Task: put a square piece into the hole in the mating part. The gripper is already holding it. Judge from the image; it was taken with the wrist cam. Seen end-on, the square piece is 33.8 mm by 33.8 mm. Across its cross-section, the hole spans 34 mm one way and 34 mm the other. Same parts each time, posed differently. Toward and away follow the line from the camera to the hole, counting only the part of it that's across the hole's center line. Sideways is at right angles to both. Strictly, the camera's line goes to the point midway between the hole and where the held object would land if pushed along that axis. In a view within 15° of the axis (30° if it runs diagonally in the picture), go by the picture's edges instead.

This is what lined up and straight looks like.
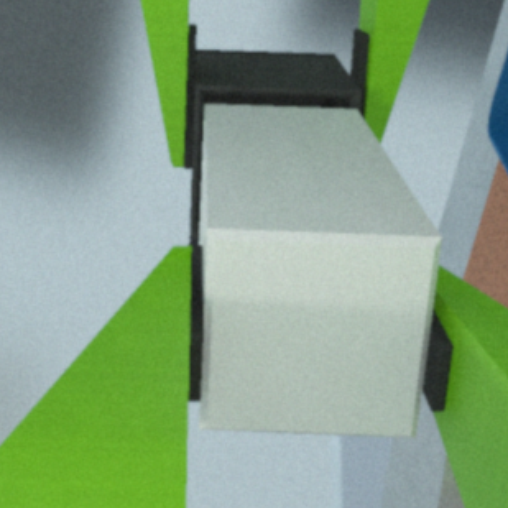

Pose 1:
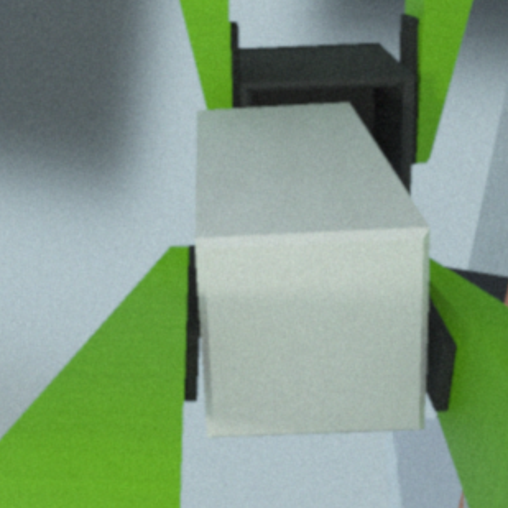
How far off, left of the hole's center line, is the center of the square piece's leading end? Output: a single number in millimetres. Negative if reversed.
12.5

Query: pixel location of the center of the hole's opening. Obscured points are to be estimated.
(327, 162)

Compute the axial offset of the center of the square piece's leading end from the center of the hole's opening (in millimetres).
1.2 mm

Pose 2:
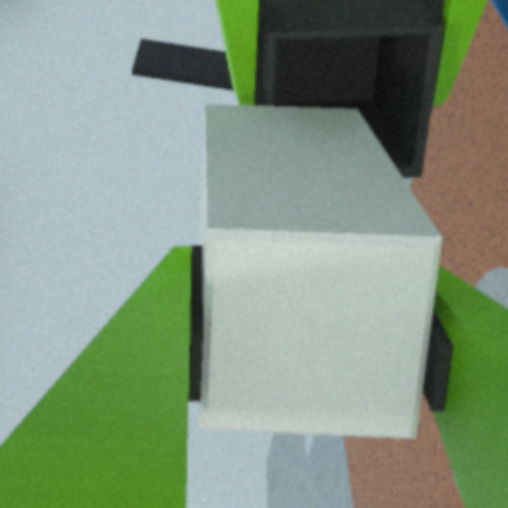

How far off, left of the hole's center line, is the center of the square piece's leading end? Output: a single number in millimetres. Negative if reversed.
21.4

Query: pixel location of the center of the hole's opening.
(349, 108)

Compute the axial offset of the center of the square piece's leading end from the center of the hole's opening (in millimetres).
5.9 mm

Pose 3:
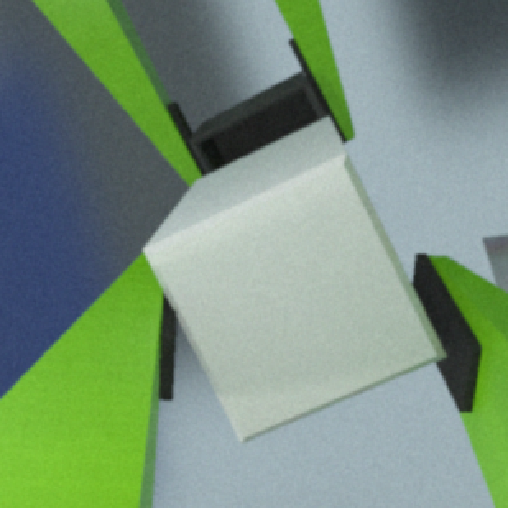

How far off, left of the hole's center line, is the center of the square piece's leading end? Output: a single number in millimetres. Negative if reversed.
-3.5

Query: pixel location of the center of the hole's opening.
(277, 168)

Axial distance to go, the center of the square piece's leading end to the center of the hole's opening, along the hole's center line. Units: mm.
Unclear from nearly end-on: about 43 to 71 mm. A side view would settle it.

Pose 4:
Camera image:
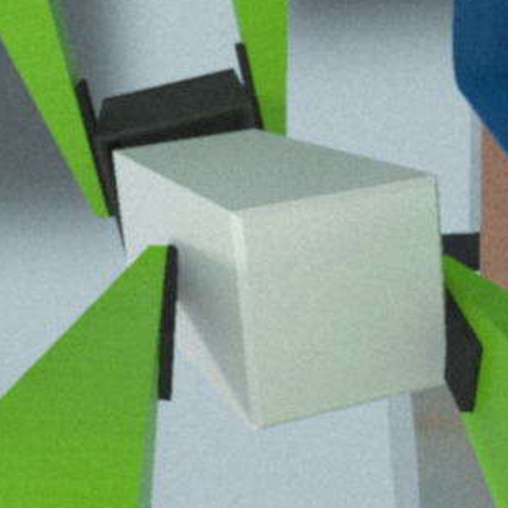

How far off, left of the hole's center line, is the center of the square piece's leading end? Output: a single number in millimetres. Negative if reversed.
0.0

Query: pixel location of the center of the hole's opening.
(189, 194)

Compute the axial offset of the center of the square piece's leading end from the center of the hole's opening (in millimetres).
13.3 mm

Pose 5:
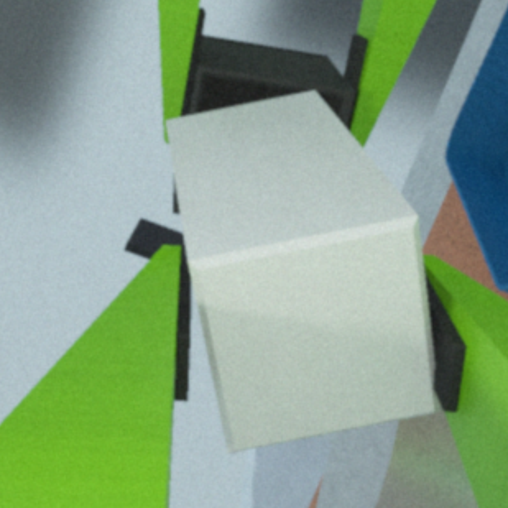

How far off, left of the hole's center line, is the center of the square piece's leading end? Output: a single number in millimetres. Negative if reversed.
3.4

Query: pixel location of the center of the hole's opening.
(261, 153)

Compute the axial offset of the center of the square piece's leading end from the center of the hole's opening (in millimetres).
17.2 mm

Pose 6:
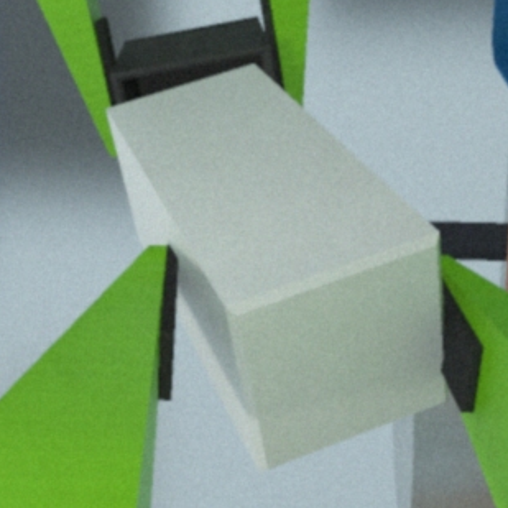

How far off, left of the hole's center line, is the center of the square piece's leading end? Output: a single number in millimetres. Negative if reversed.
2.4

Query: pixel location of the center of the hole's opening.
(203, 136)

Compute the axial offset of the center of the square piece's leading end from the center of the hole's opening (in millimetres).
17.7 mm

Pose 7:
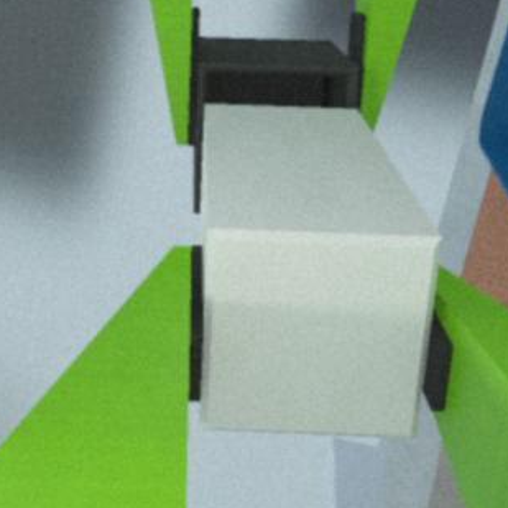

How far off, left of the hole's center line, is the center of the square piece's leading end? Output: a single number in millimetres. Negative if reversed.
2.2

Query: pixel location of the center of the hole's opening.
(274, 142)

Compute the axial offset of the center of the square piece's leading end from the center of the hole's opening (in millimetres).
16.6 mm
